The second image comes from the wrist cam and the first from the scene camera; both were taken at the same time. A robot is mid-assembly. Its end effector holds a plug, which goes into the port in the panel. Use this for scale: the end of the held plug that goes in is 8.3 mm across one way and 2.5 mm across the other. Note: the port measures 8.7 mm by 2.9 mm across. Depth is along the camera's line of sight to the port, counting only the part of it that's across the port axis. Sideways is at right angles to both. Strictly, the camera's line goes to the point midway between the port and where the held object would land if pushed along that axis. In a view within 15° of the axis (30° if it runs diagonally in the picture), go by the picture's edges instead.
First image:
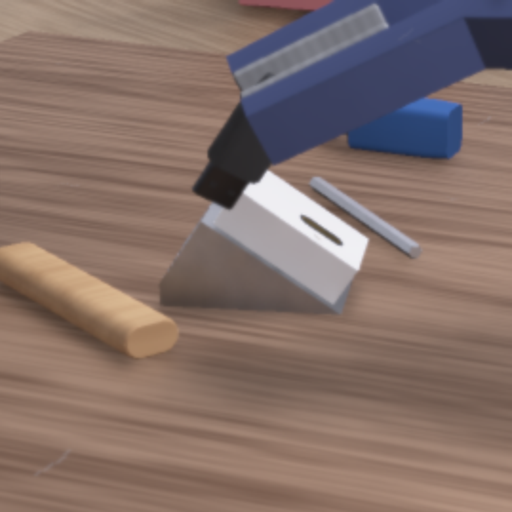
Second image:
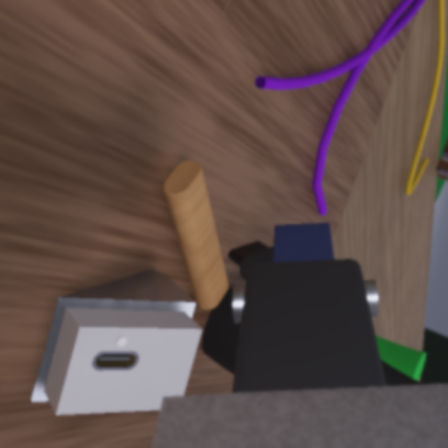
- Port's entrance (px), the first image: (321, 230)
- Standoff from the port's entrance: 2.8 mm
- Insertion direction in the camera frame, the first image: [-0.59, 0.72, 0.37]
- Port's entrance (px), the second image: (116, 360)
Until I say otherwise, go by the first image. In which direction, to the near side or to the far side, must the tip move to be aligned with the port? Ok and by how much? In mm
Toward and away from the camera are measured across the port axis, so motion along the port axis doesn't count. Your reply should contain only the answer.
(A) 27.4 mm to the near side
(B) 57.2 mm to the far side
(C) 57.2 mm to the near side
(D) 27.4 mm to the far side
D
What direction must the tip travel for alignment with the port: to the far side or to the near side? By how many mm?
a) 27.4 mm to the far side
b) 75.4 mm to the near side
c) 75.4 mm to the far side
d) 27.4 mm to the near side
a
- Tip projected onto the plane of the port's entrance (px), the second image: (238, 244)
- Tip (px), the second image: (244, 249)
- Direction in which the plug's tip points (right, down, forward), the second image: [-0.54, -0.20, 0.81]
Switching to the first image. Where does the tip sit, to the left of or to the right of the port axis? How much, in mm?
19.6 mm left
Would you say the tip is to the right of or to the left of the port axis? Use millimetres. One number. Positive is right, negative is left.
-19.6
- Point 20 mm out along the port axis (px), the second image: (154, 414)
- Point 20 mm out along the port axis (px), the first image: (378, 149)
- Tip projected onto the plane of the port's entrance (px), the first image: (203, 211)
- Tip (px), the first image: (211, 199)
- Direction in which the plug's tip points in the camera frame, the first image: [-0.59, 0.71, 0.39]
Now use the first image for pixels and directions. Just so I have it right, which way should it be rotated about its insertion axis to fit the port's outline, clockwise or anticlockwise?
Clockwise
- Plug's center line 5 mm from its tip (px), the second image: (256, 258)
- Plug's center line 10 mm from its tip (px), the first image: (241, 155)
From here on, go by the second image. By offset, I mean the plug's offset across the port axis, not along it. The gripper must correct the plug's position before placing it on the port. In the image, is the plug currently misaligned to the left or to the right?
To the right
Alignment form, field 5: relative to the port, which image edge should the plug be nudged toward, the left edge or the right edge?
Left edge
